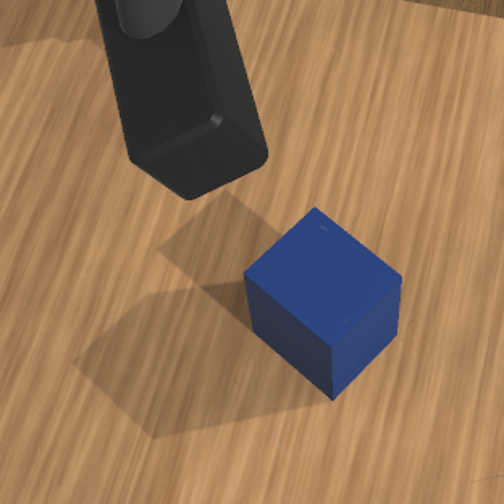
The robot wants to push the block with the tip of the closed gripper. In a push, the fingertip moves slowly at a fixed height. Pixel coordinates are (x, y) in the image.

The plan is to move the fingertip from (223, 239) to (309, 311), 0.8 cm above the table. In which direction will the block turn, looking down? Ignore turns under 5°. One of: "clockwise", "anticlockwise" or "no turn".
no turn
